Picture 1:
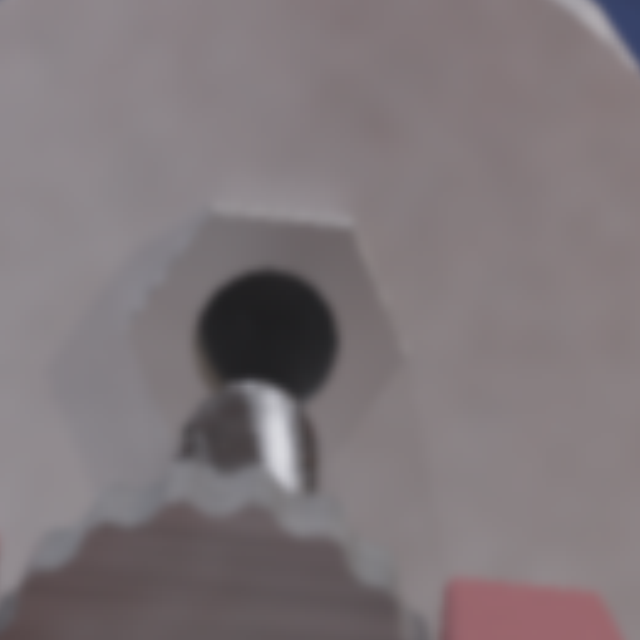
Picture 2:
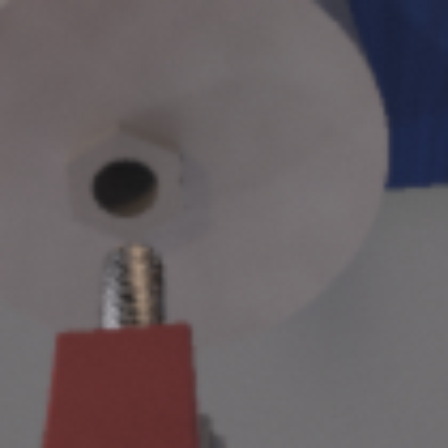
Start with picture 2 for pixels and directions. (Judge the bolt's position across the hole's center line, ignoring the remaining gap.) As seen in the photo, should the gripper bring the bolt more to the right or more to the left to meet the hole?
It should bring it more to the left.
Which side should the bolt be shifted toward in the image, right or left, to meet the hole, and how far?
Left, 1.1 mm
